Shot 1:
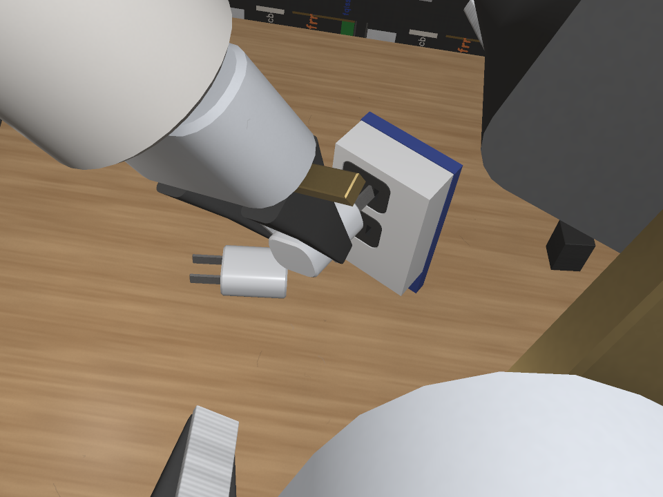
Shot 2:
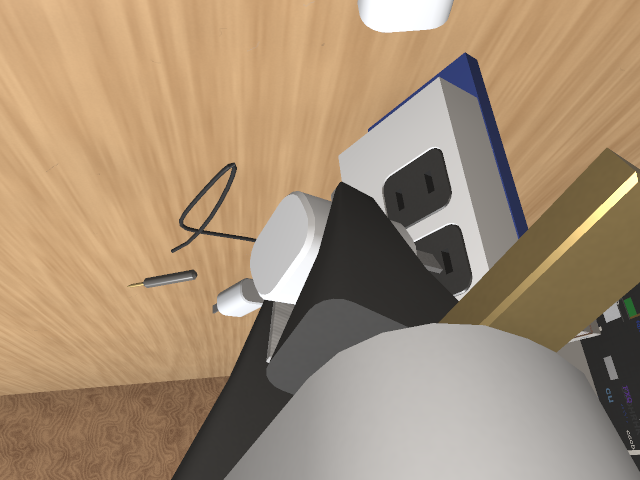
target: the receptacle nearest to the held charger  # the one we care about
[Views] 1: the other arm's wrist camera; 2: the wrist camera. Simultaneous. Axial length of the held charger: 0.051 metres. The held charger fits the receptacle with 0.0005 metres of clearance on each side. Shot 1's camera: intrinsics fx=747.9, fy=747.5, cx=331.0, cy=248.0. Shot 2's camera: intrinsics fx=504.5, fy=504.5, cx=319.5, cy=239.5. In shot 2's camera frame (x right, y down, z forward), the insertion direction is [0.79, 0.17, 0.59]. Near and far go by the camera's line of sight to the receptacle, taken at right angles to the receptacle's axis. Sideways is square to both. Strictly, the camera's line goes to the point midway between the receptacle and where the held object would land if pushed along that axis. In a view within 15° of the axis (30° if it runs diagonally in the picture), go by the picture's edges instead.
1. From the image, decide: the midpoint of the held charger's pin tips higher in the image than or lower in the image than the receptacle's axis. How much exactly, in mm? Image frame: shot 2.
3.5 mm lower
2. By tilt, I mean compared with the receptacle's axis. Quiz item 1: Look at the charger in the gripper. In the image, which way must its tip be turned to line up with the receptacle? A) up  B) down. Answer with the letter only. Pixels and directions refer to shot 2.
A
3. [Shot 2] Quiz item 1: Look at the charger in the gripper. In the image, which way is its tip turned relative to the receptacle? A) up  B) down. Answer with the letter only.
B
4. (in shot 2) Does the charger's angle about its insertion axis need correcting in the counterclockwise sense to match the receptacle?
No.
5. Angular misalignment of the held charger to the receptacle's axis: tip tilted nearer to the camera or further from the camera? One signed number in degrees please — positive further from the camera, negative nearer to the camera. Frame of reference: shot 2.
-1
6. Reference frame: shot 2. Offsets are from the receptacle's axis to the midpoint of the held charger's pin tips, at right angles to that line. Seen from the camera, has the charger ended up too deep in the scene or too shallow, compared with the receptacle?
Too shallow
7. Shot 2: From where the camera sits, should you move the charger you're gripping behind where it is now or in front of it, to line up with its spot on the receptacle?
Behind
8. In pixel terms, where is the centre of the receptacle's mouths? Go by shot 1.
[364, 188]
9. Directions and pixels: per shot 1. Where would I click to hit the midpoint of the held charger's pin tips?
[361, 187]
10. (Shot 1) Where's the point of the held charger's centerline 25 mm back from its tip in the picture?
[328, 221]
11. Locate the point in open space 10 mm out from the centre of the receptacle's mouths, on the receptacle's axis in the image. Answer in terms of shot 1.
[351, 200]
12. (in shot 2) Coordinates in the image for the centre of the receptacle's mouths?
[430, 268]
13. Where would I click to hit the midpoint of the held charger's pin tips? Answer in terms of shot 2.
[423, 279]
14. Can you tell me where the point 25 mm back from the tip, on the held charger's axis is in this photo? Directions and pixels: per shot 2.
[358, 264]
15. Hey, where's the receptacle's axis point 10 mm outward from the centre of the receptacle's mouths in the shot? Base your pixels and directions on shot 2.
[407, 263]
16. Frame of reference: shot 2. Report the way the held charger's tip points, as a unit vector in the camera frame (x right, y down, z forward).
[0.79, 0.20, 0.57]
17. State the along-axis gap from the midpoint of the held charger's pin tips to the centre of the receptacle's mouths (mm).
3.9
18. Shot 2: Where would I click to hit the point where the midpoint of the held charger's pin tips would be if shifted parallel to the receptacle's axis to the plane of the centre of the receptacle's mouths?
[431, 280]
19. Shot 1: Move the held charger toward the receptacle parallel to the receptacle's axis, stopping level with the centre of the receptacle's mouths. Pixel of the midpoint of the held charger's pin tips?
[366, 183]
